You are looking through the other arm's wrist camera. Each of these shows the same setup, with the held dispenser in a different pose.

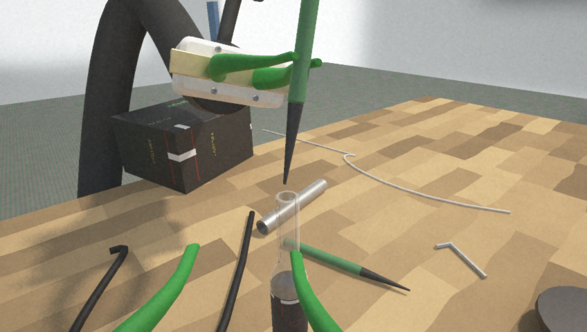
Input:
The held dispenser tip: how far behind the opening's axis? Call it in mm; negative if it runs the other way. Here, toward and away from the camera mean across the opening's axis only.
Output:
+1.0
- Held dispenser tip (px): (284, 184)
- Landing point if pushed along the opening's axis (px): (284, 195)

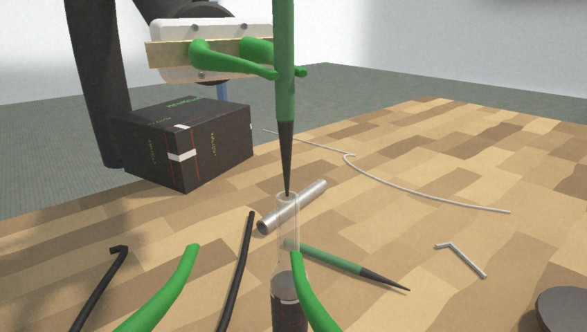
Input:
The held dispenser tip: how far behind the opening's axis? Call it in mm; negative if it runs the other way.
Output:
0.0
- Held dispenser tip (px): (287, 196)
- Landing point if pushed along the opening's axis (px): (287, 196)

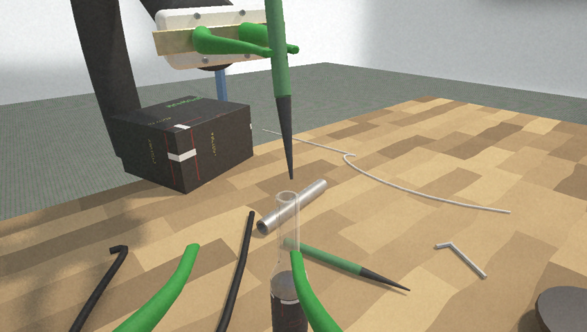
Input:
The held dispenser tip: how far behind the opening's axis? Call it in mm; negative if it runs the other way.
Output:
+1.2
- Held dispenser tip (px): (291, 179)
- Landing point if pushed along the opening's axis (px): (291, 194)

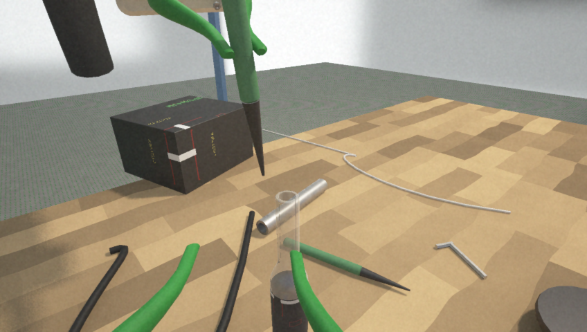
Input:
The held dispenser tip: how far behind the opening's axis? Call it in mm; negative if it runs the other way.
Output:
+4.8
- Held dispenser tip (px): (263, 175)
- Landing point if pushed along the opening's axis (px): (264, 192)

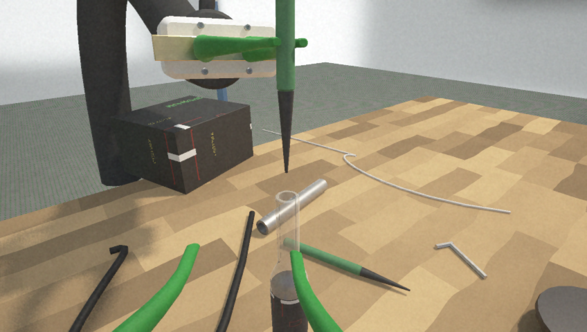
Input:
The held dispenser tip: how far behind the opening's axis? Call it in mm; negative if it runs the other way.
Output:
+3.6
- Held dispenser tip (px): (286, 172)
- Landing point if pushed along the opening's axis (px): (286, 192)

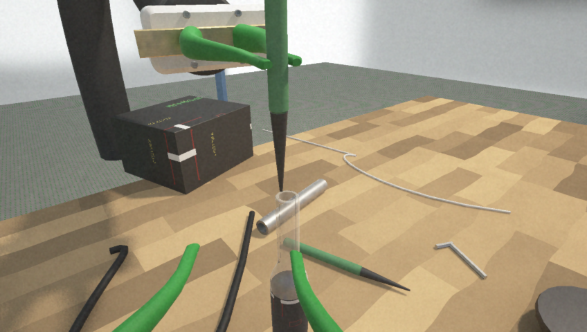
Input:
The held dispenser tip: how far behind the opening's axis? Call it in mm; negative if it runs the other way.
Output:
-4.0
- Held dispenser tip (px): (281, 191)
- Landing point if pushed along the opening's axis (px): (281, 200)

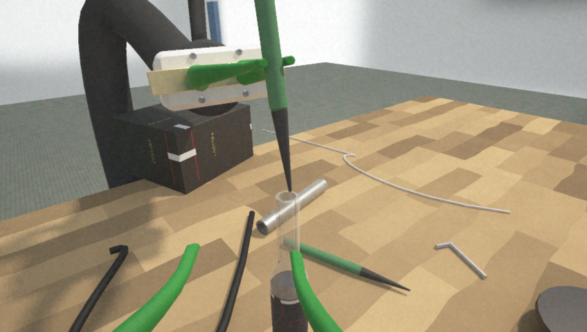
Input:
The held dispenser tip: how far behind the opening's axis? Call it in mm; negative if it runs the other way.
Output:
-3.4
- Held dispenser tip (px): (290, 191)
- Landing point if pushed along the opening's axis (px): (290, 199)

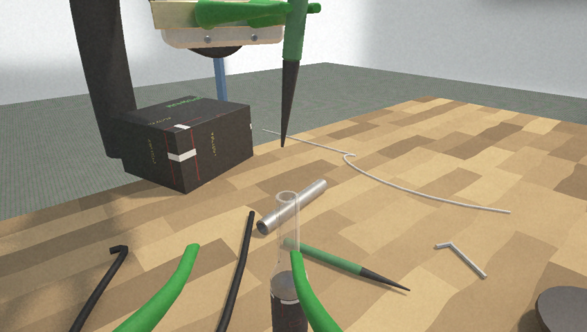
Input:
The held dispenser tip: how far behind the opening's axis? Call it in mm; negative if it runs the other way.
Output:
+4.4
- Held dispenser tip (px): (282, 146)
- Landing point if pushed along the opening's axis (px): (283, 191)
